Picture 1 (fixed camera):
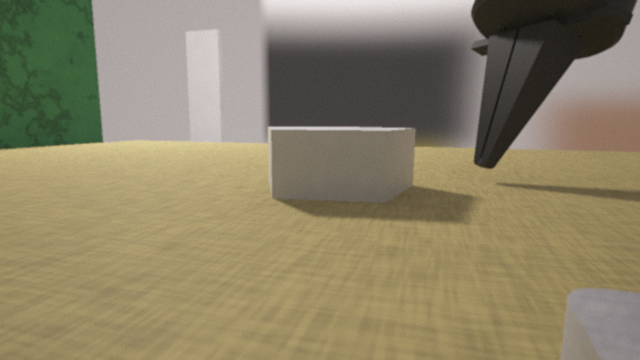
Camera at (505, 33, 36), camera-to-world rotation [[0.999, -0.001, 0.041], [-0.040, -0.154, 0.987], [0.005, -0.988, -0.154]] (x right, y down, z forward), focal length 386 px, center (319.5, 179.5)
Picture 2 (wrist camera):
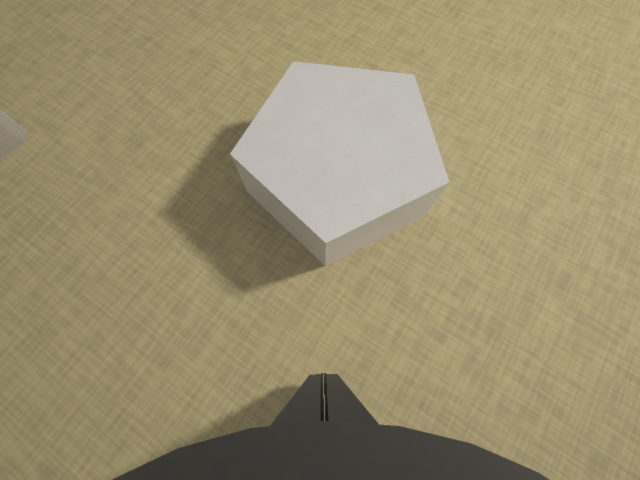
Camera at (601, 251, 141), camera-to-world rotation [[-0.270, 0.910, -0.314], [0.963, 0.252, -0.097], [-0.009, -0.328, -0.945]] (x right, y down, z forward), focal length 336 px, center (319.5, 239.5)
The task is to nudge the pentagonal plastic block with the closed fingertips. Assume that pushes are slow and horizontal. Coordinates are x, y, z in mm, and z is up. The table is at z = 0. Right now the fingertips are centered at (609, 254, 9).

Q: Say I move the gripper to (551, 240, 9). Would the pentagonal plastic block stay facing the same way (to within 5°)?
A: Yes

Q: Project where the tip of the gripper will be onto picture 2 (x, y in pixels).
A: (329, 227)

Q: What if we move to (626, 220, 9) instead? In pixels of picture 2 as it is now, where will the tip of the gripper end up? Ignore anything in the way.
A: (219, 403)

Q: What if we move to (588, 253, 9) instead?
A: (337, 322)
